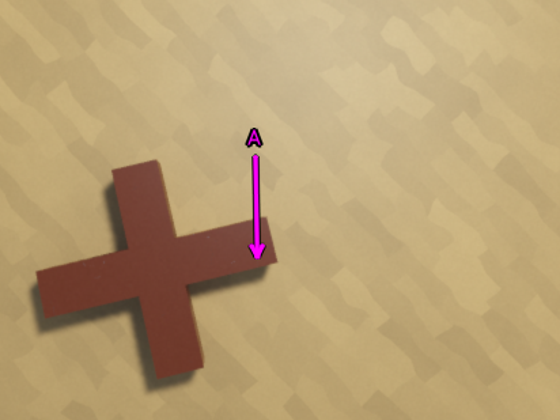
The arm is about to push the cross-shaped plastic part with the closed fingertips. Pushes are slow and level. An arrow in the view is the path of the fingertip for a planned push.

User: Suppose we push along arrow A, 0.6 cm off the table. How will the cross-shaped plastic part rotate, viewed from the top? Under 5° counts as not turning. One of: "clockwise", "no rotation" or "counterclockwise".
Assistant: clockwise

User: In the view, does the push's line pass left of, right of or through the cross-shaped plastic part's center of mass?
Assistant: Right of it

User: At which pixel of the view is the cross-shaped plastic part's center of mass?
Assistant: (158, 265)

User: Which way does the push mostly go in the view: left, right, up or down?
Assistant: down

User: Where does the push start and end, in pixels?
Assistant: From (255, 156) to (257, 256)
